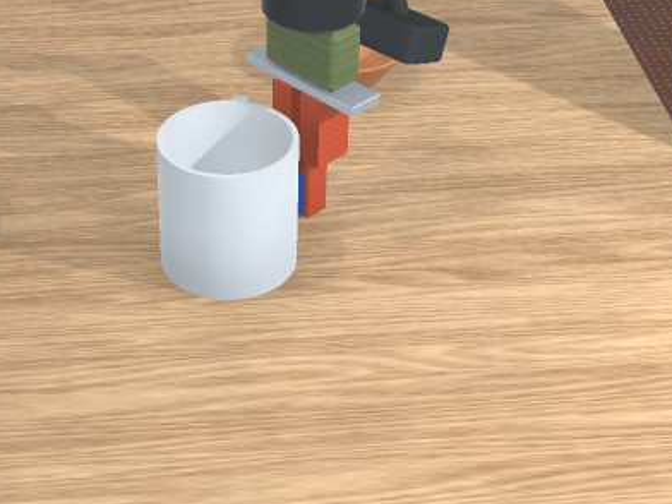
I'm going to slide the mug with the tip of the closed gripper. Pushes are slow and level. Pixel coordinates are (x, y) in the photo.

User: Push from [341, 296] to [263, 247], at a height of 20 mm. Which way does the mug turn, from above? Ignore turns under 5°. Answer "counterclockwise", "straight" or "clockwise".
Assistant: straight

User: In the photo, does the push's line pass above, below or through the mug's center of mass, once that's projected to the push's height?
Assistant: Through it

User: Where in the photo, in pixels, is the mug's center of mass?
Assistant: [229, 202]

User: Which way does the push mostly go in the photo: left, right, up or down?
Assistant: left
